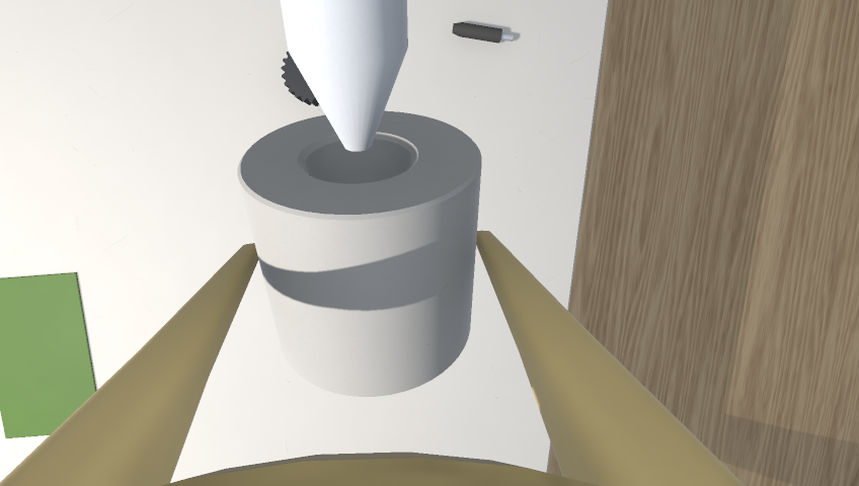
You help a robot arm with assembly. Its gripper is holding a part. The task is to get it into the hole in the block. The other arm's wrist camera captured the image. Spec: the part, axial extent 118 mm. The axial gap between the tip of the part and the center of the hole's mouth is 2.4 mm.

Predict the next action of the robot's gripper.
It's lined up and straight, so slide it straight in.
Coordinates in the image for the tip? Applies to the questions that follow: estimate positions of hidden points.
(357, 145)
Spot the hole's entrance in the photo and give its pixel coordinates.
(358, 155)
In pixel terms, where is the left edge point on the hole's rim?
(303, 158)
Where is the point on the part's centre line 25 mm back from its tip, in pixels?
(348, 37)
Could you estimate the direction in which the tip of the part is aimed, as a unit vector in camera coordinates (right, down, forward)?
[0.00, 0.81, 0.58]
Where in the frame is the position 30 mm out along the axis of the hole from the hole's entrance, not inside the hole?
(346, 24)
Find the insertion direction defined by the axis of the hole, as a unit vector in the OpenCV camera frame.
[0.00, 0.81, 0.58]
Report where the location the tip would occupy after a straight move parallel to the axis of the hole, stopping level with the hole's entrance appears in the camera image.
(358, 155)
